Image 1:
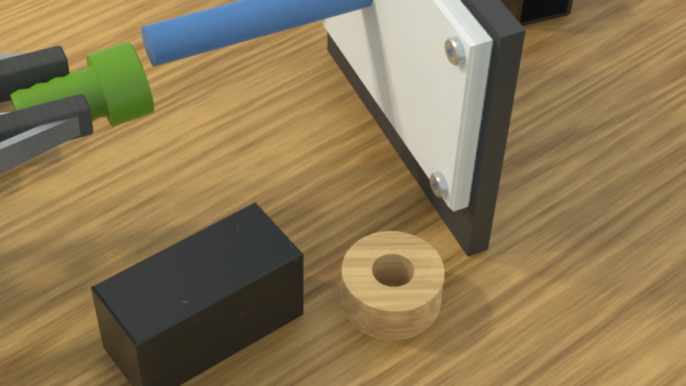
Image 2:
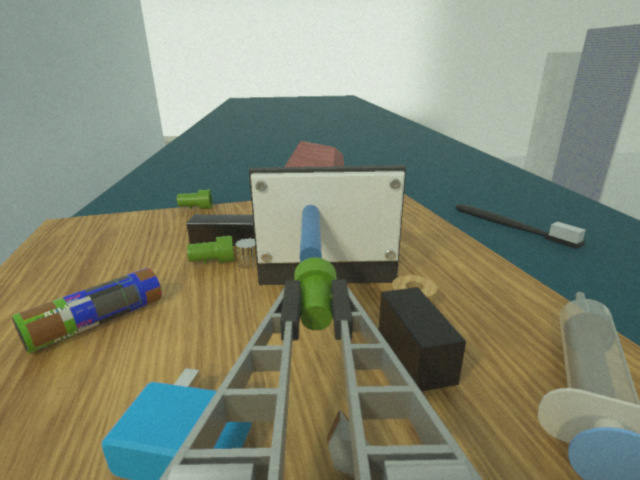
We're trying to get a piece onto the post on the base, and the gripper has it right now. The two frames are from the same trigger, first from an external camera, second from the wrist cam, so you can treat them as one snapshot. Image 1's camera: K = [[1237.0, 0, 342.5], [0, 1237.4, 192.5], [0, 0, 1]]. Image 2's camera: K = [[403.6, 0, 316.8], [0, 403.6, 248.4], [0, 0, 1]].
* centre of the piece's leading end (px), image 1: [141, 77]
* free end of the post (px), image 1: [148, 46]
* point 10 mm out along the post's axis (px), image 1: [109, 57]
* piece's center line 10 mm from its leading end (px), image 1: [102, 90]
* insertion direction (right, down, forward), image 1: [0.91, -0.30, 0.30]
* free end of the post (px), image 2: [310, 257]
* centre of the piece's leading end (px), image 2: [315, 275]
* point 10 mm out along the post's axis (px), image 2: [310, 267]
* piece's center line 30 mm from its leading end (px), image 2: [316, 316]
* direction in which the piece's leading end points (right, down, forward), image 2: [-0.02, -0.48, 0.88]
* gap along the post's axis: 0.0033 m
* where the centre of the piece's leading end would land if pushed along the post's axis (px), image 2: [315, 271]
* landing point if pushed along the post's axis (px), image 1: [153, 73]
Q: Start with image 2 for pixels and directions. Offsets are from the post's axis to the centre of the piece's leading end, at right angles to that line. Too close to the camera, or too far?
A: Too far.
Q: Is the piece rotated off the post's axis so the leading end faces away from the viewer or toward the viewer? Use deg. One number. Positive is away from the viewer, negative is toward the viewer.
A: -3.6
